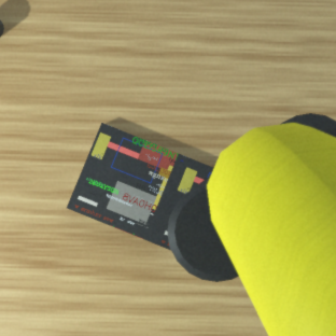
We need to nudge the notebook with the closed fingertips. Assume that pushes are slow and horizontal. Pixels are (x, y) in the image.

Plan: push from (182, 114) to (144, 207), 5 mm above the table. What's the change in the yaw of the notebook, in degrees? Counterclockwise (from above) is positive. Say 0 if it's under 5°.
0
